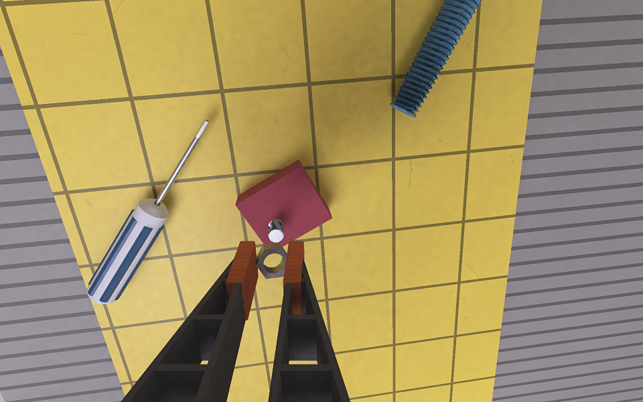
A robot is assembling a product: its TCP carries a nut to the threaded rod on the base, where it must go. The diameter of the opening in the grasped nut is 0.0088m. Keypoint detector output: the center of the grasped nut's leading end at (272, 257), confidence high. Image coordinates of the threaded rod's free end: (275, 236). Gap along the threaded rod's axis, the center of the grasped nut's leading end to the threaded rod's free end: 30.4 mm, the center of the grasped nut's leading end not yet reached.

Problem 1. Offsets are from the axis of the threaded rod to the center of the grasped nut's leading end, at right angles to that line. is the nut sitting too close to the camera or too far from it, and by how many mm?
too close to the camera, 4.3 mm
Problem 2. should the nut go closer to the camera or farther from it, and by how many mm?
farther from the camera, 4.3 mm
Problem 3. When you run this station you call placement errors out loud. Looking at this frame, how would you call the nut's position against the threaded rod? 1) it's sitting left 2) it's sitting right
1
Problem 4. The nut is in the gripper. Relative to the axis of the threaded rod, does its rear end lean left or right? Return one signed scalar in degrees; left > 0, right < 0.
-8
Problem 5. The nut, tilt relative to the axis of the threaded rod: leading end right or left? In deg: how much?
Left, 8 degrees
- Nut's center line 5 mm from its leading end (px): (273, 261)
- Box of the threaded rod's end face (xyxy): [268, 229, 283, 242]
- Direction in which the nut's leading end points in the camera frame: [-0.25, -0.20, 0.95]
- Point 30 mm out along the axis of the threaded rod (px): (275, 266)
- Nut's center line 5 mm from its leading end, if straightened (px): (271, 263)
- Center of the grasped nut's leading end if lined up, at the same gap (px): (275, 266)
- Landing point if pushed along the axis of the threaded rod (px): (272, 228)
